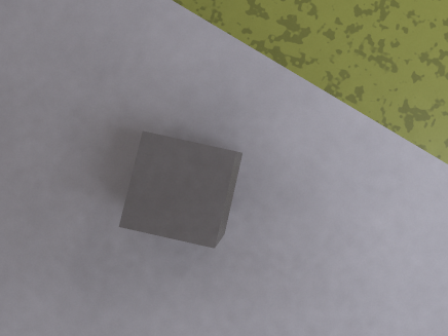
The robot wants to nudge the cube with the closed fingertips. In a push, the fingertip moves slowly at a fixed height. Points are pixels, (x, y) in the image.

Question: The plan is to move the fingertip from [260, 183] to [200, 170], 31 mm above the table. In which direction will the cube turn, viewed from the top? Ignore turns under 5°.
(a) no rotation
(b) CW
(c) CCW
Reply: c

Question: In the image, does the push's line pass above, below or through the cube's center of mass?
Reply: Above it

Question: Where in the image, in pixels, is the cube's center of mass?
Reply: [186, 186]
